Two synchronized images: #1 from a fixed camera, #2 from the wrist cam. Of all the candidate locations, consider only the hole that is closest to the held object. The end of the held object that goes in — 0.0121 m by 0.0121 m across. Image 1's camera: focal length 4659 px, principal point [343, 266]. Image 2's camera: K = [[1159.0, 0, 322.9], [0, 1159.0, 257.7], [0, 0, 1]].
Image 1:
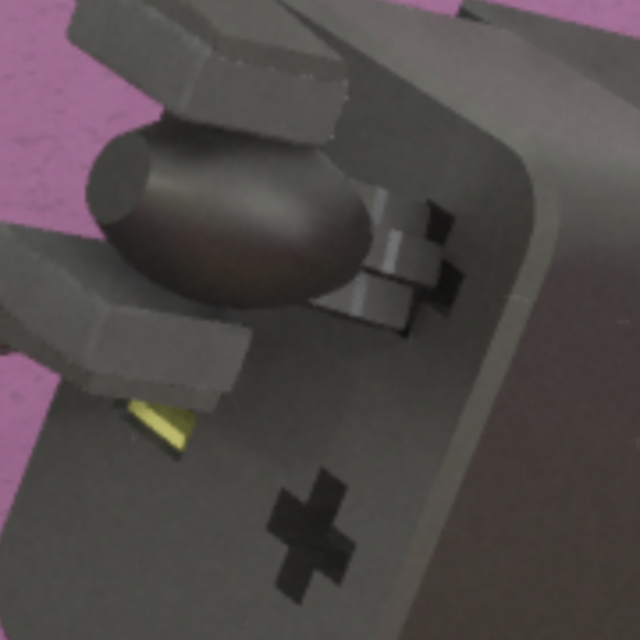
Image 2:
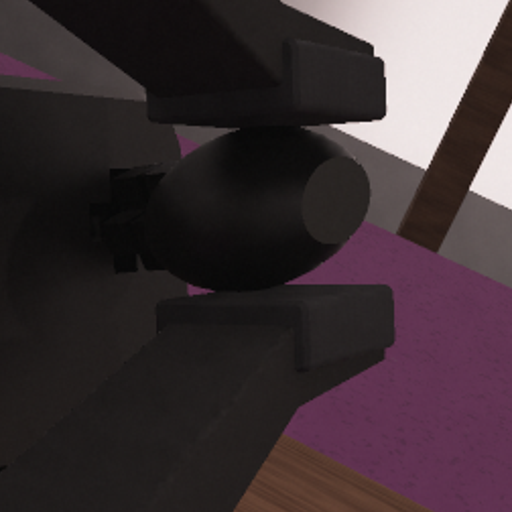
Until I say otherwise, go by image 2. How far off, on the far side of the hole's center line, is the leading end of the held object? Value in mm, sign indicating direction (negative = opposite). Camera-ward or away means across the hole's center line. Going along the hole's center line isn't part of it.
1
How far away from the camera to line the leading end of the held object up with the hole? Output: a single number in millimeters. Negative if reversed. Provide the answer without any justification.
-1
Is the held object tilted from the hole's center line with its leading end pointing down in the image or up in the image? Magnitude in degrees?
Down, 2 deg
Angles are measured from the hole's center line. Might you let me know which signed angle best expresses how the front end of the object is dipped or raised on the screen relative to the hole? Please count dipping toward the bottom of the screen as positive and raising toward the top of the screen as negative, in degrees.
+2°
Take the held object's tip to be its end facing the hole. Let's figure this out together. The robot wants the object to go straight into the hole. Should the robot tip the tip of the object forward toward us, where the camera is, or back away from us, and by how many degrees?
Forward toward us, 12 degrees.
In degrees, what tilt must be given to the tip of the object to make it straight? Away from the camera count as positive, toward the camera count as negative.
-12°
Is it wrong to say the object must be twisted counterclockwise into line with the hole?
Yes
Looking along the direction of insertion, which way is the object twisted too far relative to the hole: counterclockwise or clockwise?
counterclockwise
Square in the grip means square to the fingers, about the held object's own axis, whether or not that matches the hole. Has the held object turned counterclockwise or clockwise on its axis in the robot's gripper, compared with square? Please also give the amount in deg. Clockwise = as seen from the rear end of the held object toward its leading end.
Counterclockwise, 22 deg
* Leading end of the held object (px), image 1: [407, 268]
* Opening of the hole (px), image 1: [417, 269]
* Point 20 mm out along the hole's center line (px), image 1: [256, 238]
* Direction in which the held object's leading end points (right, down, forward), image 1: [0.83, 0.26, 0.49]
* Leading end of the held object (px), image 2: [137, 219]
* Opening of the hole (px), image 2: [123, 220]
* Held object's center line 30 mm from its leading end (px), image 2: [324, 201]
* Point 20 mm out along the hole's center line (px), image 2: [263, 215]
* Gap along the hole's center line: 2 mm
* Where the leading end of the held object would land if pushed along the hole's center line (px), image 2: [126, 219]
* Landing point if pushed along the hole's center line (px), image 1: [420, 270]
